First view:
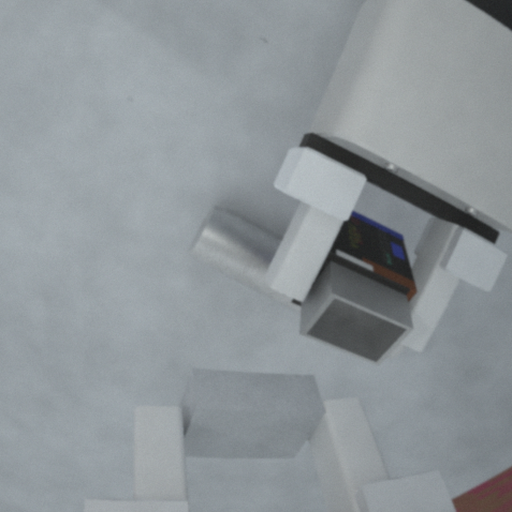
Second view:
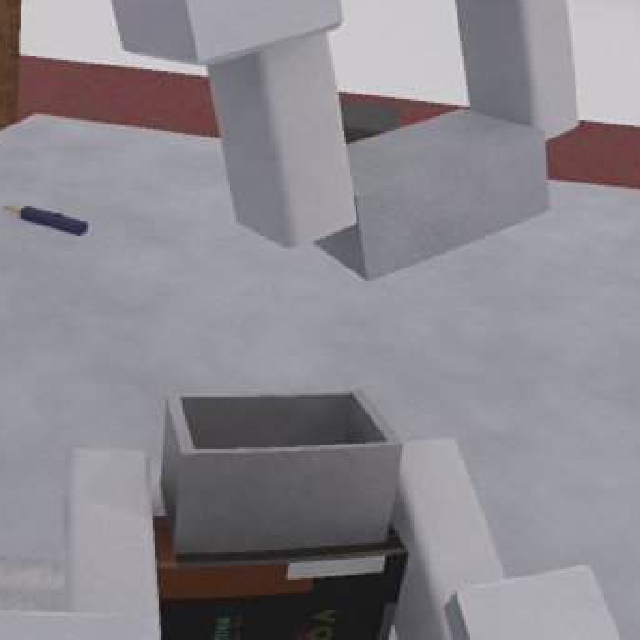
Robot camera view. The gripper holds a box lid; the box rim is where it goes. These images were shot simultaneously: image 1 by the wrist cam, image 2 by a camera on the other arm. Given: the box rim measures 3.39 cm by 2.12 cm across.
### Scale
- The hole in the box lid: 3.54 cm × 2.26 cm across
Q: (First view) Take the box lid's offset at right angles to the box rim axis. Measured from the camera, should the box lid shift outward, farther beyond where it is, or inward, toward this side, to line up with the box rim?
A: Inward
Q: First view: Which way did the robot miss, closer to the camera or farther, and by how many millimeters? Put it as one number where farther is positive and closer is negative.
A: +4.3 mm
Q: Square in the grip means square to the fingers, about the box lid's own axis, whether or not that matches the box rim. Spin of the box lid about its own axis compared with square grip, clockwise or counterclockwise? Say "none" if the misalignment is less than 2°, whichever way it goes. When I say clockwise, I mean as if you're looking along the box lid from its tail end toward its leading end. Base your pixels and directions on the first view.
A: clockwise
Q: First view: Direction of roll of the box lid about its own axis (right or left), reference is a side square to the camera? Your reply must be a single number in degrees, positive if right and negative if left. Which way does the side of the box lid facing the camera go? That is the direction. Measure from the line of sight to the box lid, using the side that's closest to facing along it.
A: 23
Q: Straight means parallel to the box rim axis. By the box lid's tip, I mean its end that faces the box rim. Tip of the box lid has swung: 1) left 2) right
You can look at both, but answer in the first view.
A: 1
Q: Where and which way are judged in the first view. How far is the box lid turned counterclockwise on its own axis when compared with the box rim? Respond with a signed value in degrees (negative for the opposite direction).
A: 9
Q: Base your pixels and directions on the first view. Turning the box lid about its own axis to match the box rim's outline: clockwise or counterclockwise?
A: clockwise
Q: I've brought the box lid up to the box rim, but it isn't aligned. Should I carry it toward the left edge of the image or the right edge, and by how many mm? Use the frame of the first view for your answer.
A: The right edge, 36.1 mm
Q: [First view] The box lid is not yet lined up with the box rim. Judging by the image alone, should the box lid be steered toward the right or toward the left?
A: Toward the right
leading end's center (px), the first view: [243, 397]
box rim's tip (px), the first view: [356, 332]
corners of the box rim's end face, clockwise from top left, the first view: [331, 293], [413, 328], [378, 366], [299, 334]
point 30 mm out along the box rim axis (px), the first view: [360, 400]
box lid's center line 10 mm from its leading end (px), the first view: [247, 423]
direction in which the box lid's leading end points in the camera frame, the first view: [-0.04, -0.47, 0.88]
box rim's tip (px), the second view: [280, 419]
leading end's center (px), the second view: [425, 225]
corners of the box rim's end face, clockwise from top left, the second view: [166, 393], [361, 389], [403, 444], [181, 453]
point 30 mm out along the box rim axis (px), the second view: [298, 237]
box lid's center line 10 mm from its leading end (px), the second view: [419, 173]
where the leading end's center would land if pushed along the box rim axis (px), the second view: [407, 364]
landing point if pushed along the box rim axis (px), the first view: [253, 338]
